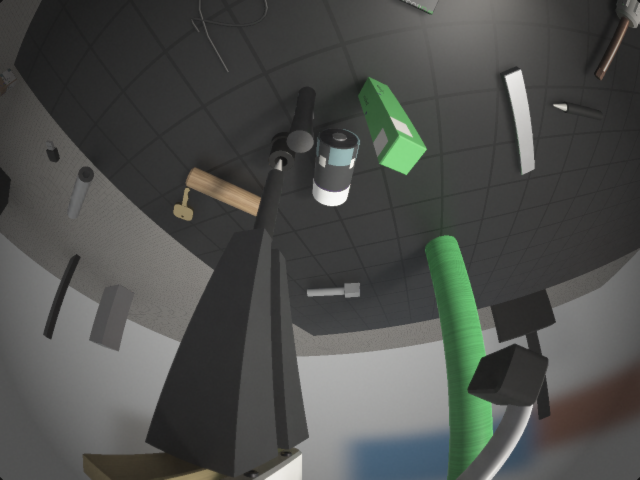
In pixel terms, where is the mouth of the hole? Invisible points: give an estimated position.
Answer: [281, 161]
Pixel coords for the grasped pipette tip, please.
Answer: [280, 160]
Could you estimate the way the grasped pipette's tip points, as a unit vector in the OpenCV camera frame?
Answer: [0.02, -0.78, 0.62]
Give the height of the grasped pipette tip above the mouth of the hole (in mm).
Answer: 9.3 mm
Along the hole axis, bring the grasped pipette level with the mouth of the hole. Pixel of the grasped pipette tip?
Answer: [281, 153]
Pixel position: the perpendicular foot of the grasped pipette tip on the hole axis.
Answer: [279, 168]
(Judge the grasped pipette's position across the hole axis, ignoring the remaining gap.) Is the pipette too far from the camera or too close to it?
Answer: Too close to the camera, by 8.0 mm.
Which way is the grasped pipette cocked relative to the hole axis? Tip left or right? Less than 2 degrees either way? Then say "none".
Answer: none
